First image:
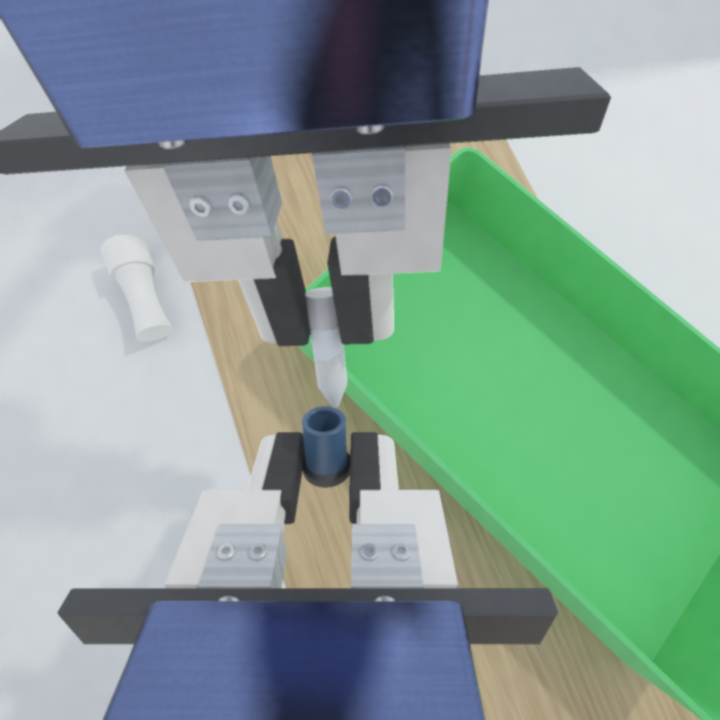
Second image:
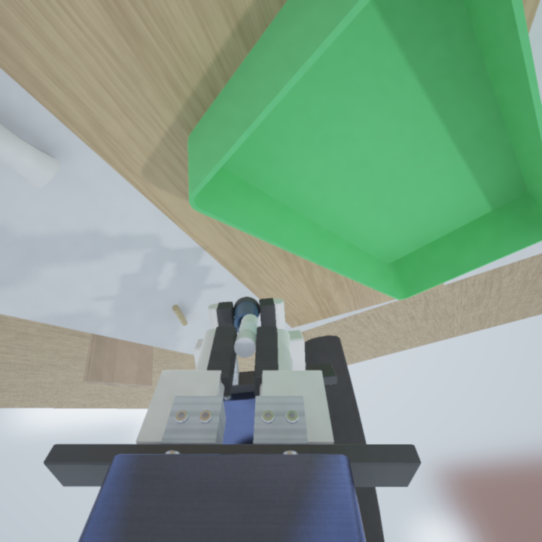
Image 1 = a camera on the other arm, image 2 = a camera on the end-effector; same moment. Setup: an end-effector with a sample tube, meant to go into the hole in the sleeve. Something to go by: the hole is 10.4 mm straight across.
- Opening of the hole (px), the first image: [323, 419]
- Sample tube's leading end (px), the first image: [335, 405]
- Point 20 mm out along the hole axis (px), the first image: [320, 368]
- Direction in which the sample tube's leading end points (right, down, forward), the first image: [0.07, 0.88, 0.47]
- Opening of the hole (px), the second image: [246, 324]
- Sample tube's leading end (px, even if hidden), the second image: [251, 317]
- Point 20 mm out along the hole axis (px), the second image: [245, 342]
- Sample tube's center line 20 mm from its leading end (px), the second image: [248, 330]
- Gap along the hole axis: 1 mm
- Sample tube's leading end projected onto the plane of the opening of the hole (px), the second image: [251, 316]
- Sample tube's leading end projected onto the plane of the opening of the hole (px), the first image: [335, 408]
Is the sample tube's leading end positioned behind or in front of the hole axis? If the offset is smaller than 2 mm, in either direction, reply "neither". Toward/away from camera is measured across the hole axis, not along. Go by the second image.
In front
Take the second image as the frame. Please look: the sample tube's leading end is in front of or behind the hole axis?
In front
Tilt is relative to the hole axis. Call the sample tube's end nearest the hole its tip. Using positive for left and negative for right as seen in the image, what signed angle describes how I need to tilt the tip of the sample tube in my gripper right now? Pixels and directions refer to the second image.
4°
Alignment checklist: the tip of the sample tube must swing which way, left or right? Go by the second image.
left
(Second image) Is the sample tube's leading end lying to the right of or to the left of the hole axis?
Right
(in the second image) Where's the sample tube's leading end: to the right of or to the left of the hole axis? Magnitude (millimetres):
3 mm right
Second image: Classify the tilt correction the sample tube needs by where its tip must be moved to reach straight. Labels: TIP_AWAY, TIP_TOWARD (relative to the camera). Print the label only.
TIP_TOWARD
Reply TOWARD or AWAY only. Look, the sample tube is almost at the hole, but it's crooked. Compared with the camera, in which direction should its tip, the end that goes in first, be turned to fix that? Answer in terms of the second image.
TOWARD
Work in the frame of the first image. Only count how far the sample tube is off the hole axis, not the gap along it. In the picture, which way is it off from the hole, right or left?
right
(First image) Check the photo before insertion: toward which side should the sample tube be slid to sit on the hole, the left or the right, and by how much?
The left, 4 mm
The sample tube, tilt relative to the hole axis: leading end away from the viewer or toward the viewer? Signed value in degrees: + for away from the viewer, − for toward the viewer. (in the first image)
-6
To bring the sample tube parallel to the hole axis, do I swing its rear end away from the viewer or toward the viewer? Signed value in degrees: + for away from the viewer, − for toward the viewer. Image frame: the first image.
-6
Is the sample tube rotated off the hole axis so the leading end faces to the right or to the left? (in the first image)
Right
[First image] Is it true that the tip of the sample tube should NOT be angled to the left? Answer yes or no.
no
